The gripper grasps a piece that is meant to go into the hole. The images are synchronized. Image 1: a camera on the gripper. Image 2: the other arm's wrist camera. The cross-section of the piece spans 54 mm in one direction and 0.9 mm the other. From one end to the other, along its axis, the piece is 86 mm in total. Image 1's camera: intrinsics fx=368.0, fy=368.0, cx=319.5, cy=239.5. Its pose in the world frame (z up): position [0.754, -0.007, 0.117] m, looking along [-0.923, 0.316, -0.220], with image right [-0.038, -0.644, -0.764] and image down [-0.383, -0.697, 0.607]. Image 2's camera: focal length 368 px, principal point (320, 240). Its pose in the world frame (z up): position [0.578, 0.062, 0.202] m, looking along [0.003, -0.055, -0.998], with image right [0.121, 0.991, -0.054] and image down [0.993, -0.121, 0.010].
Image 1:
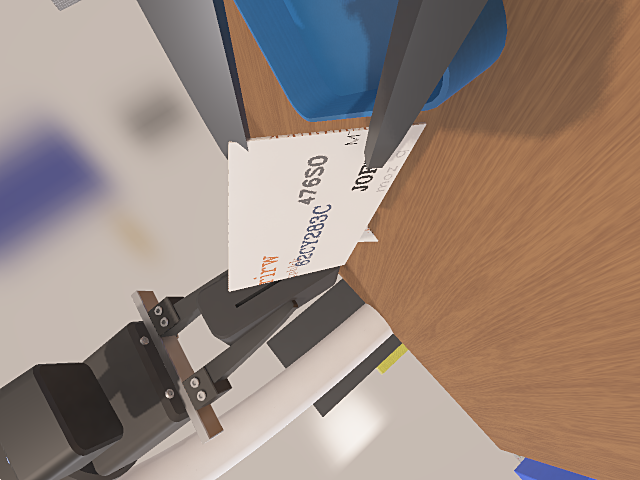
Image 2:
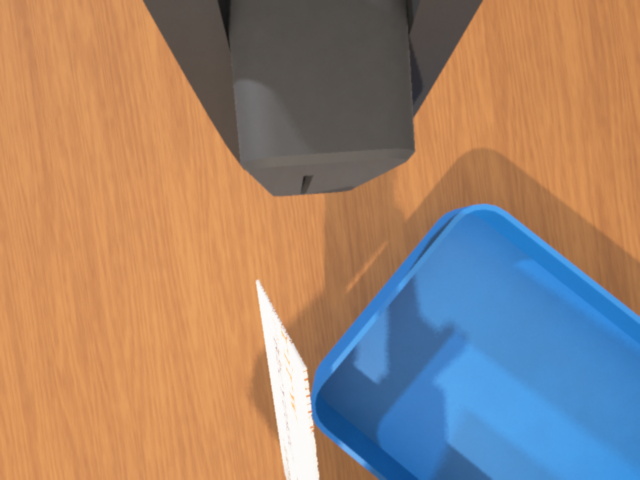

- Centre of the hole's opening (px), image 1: (281, 278)
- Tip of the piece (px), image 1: (289, 276)
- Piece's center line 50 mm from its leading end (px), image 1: (310, 212)
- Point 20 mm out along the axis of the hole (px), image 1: (278, 267)
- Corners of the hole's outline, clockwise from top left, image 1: (235, 304), (321, 251), (323, 254), (237, 307)
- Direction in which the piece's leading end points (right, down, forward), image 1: [-0.21, 0.51, 0.84]
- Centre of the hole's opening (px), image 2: (305, 187)
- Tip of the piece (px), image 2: (275, 312)
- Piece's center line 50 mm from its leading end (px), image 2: (294, 454)
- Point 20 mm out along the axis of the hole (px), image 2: (310, 259)
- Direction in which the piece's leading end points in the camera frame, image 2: [-0.09, -0.95, -0.29]
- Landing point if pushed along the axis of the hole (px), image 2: (264, 190)
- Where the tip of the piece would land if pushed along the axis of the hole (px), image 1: (292, 295)
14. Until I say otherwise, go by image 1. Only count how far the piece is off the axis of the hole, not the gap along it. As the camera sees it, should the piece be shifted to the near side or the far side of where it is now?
the far side
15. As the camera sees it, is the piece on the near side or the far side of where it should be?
the near side
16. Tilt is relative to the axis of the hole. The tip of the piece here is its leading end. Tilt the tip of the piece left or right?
Right
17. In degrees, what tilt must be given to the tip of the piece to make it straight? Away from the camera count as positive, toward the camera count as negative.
+6°
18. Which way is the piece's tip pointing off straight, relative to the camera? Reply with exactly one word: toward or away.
toward
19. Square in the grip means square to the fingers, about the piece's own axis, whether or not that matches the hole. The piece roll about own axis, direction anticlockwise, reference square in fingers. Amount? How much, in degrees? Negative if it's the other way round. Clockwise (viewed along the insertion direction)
14
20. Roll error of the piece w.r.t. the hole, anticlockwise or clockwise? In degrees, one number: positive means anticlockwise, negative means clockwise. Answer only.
-15
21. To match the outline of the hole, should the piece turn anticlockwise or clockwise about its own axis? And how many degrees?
Anticlockwise, 15 deg
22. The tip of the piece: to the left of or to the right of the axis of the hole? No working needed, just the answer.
Right
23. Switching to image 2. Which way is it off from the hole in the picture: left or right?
Left
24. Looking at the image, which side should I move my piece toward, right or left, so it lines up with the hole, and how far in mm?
Right, 11 mm
